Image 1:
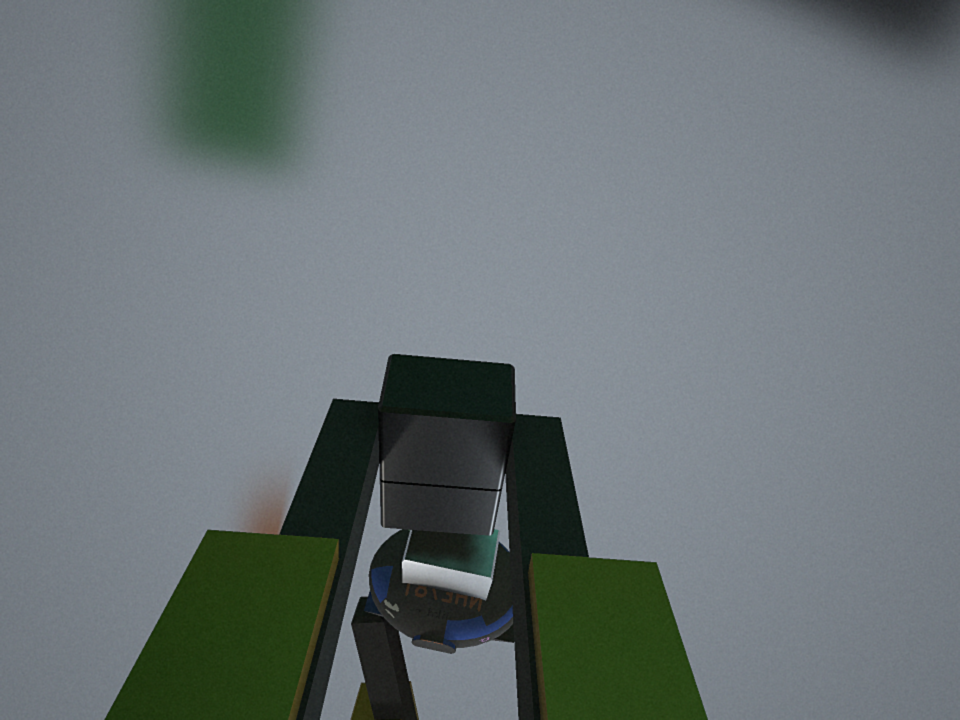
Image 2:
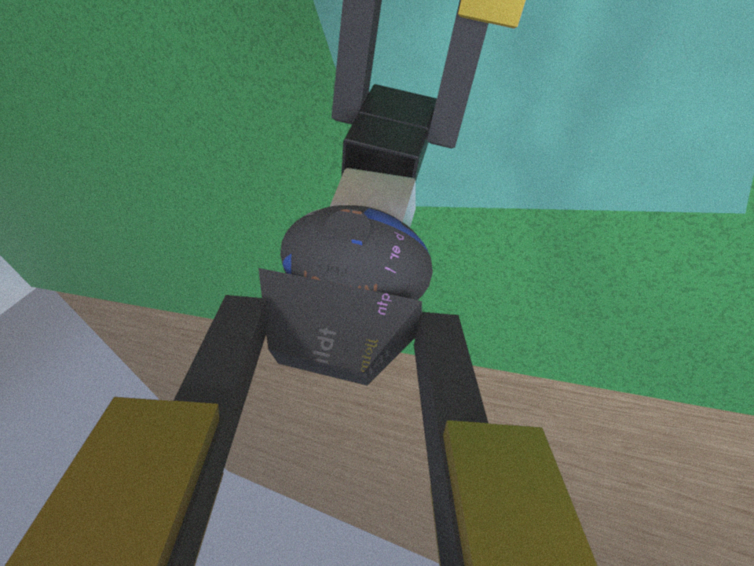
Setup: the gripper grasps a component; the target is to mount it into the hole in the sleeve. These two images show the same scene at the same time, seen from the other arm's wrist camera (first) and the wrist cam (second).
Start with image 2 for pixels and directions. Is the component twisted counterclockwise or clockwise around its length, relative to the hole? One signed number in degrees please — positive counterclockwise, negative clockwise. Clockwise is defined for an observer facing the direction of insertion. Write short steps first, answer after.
Across its leading end, its midline runs from (350,181) to (414,192)
Matched to the hole, that would run from (349,178) to (414,195)
So it's rolled about 8° counterclockwise
=> 8
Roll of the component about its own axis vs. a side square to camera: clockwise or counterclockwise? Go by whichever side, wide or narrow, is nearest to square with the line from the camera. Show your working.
Across its leading end, its midline runs from (350,181) to (414,192)
Square to the camera, that would run from (350,175) to (413,198)
So it's rolled about 17° counterclockwise
=> Counterclockwise
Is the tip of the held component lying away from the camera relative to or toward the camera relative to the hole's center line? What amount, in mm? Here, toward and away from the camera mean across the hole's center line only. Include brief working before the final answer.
Image 2: leading end at (381,186), hole at (378,168)
Image 1: leading end at (452,544), hole at (439,502)
Let g be the gap along the axis, d the offset away from image 2's camera, and s the offset to the right in image 2
s ≈ 4.3 mm
In image 2 it looks 6.1 mm out along the axis: 0.62 g + 0.78 d - 0.01 s = 6.1
In image 1 it looks 12.8 mm out along the axis: 0.57 g - 0.8 d - 0.17 s = 12.8
Solving: g = 16.4 mm, d = -5.2 mm
=> Toward, 5.2 mm
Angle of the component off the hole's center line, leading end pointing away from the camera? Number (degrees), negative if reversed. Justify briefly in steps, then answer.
If it were straight, the component would be seen about 40° from end-on
It's seen about 51° from end-on
Its tail end leans 51 - 40 = 11° away from the camera, so its leading end points toward the camera
=> -11
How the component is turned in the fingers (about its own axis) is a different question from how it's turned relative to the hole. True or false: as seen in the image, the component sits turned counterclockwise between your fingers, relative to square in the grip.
True
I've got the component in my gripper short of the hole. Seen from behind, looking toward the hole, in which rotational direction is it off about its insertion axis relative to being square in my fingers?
Counter-clockwise
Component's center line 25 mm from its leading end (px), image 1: (448,570)
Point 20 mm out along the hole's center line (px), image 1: (436,538)
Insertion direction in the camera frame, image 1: [0.10, -0.74, -0.66]
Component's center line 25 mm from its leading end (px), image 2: (364,235)
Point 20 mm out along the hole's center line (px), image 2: (366,196)
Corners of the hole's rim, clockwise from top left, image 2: (345,142), (415,159), (408,193), (343,176)
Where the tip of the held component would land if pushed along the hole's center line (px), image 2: (391,163)
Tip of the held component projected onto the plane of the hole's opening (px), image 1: (456,515)
